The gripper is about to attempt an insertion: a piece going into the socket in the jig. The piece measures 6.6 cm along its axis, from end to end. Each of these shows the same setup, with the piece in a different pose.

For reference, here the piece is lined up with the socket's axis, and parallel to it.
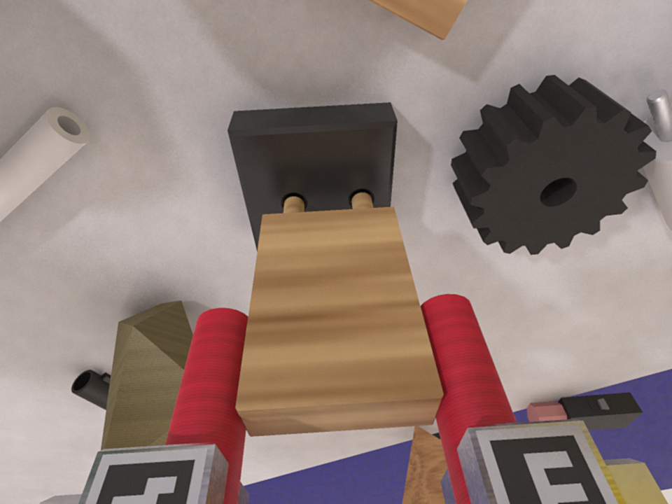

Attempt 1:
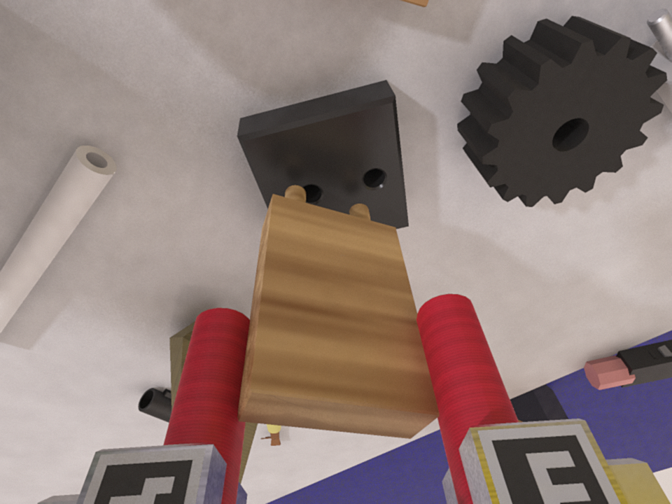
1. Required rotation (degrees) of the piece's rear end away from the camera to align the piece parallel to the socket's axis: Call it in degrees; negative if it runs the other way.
-0.1
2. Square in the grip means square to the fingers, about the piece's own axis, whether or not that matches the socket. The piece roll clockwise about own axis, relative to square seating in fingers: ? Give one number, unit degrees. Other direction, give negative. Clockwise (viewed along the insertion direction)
22.7
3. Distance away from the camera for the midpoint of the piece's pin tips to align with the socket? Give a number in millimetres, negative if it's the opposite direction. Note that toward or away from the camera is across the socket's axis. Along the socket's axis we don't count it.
-0.2
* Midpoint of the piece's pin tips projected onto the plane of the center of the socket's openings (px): [326, 191]
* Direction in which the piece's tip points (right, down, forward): [-0.05, -0.70, 0.72]

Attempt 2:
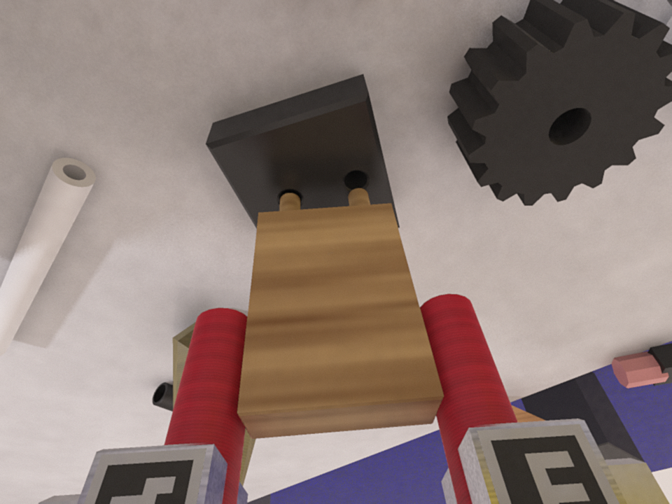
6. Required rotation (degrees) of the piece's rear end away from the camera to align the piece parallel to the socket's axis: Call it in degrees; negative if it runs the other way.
-0.3
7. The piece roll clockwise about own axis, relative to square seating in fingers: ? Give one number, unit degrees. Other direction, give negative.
0.0
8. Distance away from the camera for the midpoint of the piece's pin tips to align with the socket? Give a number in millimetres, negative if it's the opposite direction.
-2.2
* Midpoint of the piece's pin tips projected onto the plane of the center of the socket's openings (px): [324, 196]
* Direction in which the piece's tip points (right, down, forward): [-0.07, -0.72, 0.69]

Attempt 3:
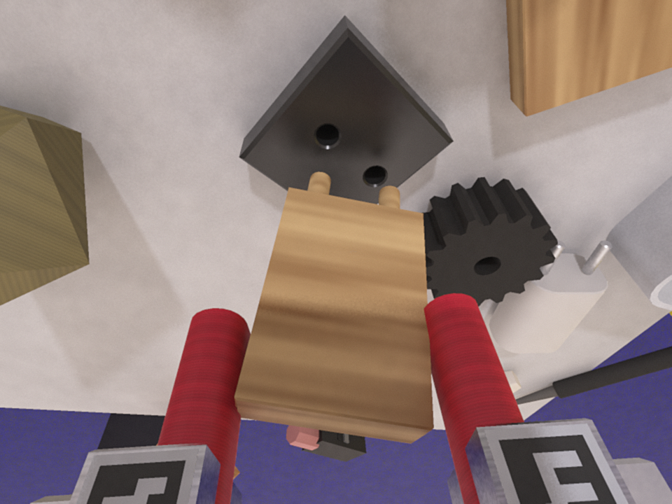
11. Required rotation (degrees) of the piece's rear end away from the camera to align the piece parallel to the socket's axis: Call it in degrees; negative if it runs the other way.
-6.3
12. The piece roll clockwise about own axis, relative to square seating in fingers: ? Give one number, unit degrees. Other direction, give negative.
11.0
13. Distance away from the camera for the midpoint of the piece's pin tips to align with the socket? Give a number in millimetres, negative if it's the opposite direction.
-3.3
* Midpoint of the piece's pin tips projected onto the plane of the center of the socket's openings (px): [352, 166]
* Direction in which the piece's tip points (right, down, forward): [0.10, -0.79, 0.61]

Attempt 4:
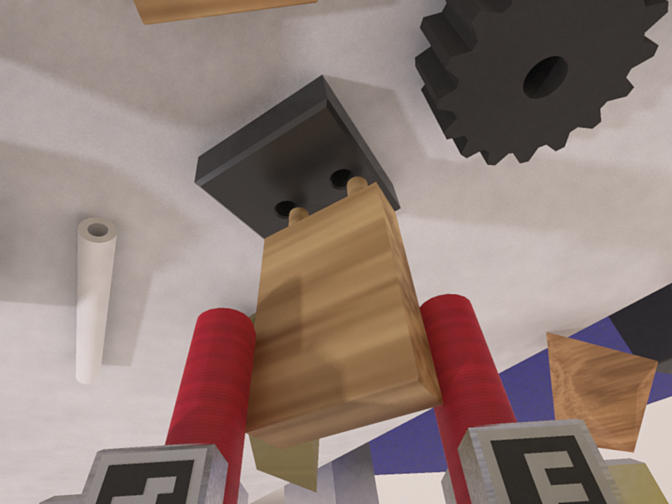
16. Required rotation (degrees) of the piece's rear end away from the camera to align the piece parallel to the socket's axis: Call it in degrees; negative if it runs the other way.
6.5
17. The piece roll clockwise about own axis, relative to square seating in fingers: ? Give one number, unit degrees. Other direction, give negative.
-28.7
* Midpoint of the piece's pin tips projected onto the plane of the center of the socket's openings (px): [326, 194]
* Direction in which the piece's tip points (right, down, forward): [-0.05, -0.71, 0.70]

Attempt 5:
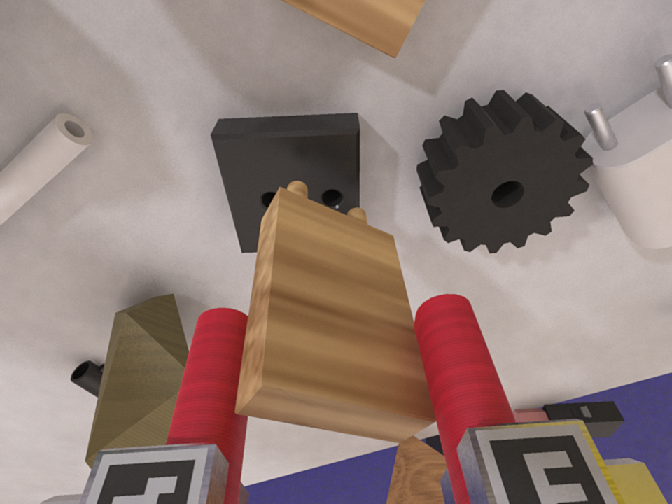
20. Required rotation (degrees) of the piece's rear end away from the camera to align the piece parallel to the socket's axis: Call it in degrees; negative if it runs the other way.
-2.3
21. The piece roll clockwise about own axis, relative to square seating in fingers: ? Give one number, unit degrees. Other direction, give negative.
31.9
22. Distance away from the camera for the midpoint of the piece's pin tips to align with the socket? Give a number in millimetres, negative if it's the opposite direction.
7.5
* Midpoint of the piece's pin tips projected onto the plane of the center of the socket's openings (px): [327, 182]
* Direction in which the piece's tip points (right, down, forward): [-0.05, -0.70, 0.72]

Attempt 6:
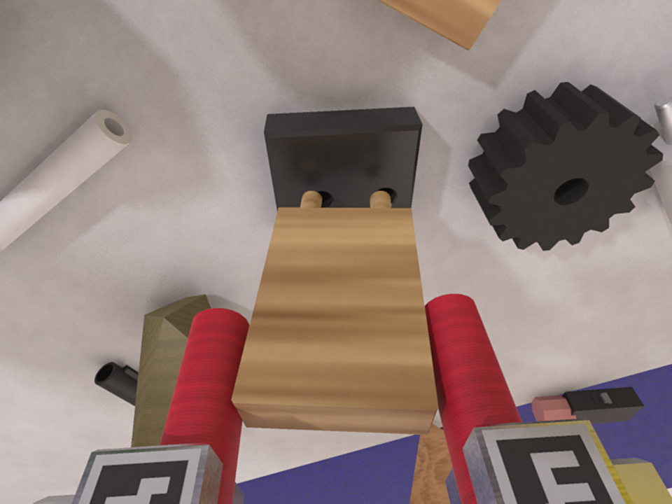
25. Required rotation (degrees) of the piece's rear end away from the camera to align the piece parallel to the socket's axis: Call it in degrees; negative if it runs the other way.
-1.0
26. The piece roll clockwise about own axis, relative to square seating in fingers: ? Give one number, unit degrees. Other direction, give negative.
-0.1
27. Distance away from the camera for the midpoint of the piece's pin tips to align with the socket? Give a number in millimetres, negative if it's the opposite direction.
5.6
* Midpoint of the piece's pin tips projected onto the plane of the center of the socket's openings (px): [344, 186]
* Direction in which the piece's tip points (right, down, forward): [0.05, -0.72, 0.69]

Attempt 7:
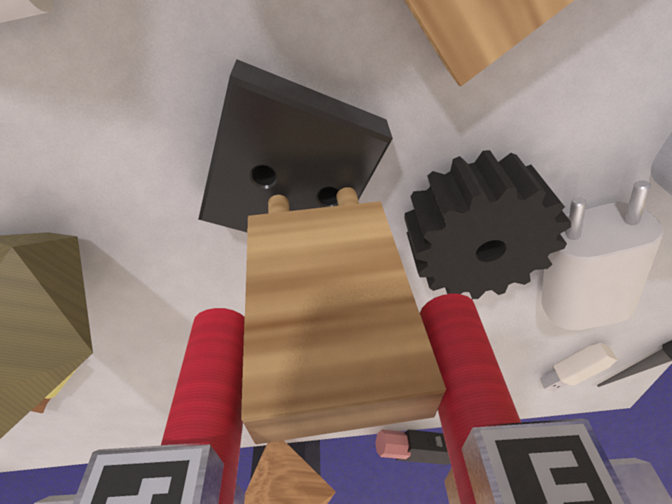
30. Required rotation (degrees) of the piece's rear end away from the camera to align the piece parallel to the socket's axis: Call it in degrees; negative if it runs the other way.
-1.8
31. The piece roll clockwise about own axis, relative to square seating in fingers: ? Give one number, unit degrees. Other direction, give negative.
0.1
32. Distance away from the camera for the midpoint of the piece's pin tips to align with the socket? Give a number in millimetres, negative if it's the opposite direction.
-2.6
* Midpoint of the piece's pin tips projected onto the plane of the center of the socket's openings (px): [312, 195]
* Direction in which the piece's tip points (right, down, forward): [-0.13, -0.72, 0.68]
